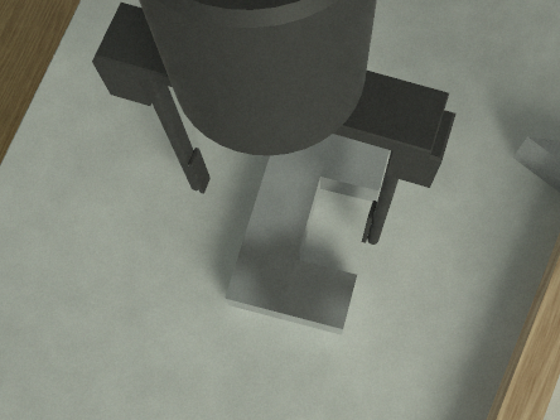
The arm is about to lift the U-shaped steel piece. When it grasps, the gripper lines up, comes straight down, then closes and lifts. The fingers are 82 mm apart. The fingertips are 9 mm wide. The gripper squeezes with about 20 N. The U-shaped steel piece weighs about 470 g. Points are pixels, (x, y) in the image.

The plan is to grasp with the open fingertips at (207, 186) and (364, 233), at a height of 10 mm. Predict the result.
It's held firmly, and lifts cleanly.
